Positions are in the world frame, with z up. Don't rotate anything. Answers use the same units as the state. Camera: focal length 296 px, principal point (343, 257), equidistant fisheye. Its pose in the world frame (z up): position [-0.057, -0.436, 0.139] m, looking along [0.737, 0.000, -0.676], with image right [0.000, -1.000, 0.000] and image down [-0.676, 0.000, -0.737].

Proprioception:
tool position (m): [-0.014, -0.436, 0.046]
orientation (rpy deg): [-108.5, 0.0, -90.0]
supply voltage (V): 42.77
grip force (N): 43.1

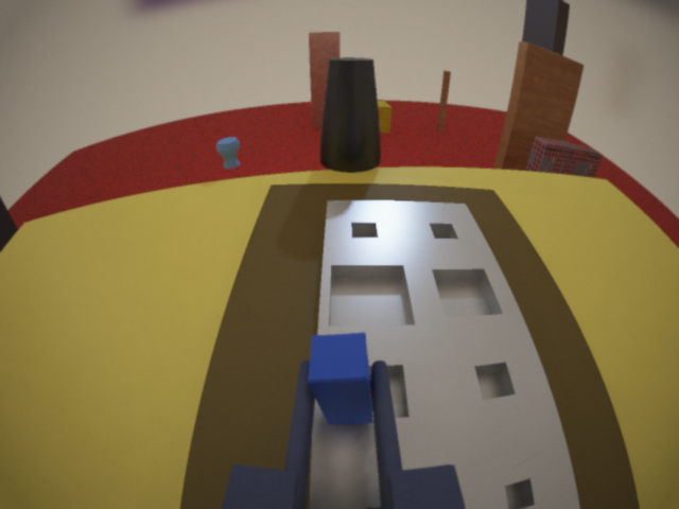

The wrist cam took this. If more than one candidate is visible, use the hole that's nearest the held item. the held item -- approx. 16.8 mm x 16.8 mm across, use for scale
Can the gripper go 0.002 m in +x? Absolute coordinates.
[-0.012, -0.436, 0.046]
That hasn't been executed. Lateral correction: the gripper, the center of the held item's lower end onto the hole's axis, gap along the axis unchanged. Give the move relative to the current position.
[0.007, -0.011, 0.000]
